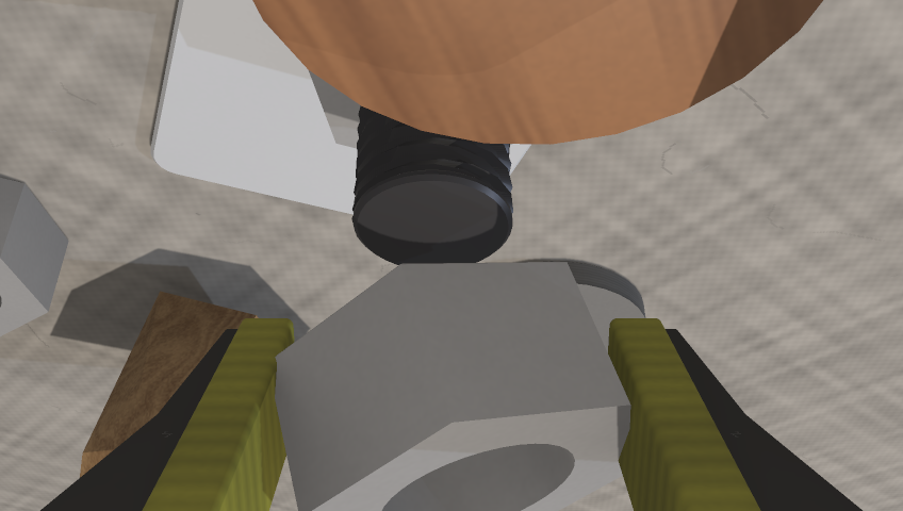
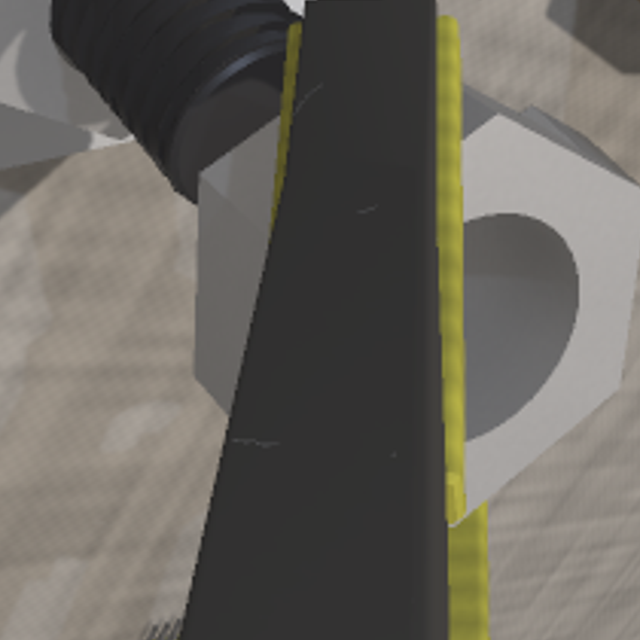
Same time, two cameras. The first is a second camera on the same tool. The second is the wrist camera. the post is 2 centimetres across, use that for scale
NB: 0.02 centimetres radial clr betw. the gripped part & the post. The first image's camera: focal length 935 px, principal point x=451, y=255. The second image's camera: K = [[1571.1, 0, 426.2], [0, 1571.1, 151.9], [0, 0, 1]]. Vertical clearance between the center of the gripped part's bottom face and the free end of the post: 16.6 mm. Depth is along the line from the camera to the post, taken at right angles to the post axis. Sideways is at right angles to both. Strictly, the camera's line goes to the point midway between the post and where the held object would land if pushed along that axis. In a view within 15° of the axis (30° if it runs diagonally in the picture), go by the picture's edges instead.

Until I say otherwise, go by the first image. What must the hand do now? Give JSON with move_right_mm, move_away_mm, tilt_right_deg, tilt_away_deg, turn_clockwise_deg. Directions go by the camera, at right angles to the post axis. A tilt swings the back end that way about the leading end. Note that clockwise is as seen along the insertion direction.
{"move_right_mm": -0.1, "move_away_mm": -0.1, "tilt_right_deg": -17, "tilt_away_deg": 1, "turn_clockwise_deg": 0}
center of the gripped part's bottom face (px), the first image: x=432, y=350
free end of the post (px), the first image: x=432, y=228
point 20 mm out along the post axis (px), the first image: x=430, y=378
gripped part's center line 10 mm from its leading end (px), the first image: x=458, y=431
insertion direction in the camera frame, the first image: [0.00, -0.82, 0.57]
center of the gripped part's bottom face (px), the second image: x=365, y=241
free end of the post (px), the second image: x=265, y=131
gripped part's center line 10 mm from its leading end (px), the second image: x=427, y=292
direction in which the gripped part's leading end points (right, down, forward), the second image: [-0.53, -0.38, 0.76]
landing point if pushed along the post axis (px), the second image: x=265, y=130
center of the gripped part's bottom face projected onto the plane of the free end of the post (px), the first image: x=433, y=228
